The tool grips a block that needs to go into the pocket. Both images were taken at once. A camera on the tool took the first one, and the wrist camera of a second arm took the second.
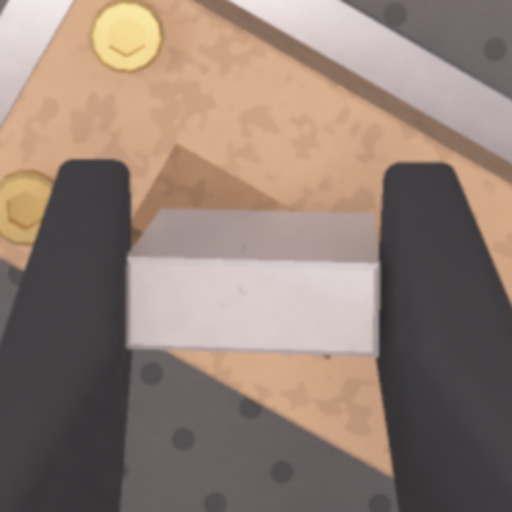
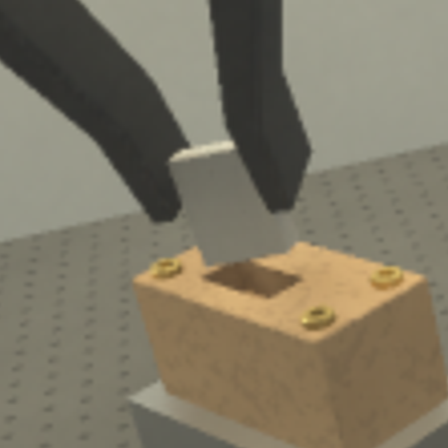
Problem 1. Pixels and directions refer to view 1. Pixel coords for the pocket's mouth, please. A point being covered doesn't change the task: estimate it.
(253, 251)

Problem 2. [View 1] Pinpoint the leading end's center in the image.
(266, 248)

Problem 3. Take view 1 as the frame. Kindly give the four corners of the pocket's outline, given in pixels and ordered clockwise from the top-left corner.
(176, 142), (386, 263), (329, 359), (118, 240)

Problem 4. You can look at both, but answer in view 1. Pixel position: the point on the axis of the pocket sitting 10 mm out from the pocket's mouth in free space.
(261, 283)

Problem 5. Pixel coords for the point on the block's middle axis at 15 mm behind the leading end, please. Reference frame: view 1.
(257, 284)

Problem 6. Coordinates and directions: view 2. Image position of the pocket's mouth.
(251, 278)

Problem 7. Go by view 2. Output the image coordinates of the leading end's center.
(253, 255)

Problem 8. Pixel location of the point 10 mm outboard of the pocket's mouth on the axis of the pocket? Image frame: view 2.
(240, 233)

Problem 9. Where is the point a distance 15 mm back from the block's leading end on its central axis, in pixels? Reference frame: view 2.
(229, 186)

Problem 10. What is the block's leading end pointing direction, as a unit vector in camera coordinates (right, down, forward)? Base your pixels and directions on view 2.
[0.23, 0.90, 0.36]

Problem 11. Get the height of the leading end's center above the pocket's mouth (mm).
4.5

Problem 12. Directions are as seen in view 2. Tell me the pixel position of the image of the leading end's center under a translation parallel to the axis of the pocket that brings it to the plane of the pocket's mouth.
(258, 275)

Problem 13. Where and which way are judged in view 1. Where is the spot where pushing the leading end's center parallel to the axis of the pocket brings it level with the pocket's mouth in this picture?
(263, 235)

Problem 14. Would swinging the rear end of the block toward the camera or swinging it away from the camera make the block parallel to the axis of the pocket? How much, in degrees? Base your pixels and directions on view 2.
7° toward

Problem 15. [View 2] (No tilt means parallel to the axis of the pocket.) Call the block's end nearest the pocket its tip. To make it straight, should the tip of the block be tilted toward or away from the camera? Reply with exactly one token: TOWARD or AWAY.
AWAY

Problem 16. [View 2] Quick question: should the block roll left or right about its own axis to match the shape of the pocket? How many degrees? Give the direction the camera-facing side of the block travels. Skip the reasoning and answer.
30° left

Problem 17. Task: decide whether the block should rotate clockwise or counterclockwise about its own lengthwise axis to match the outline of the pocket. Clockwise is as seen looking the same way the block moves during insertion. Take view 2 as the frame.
clockwise

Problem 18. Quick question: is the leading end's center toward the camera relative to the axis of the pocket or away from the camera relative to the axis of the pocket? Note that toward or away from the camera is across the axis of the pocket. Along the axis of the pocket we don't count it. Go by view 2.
away

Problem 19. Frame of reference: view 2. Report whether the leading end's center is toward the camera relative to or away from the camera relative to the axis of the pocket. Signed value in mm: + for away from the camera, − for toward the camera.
0.9

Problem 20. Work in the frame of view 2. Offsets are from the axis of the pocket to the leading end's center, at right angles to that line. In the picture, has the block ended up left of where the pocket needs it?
No

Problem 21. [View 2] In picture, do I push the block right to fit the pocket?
No

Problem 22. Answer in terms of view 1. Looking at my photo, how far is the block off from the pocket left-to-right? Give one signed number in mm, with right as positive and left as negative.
+1.2 mm

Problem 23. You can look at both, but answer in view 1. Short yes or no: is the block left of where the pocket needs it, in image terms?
No
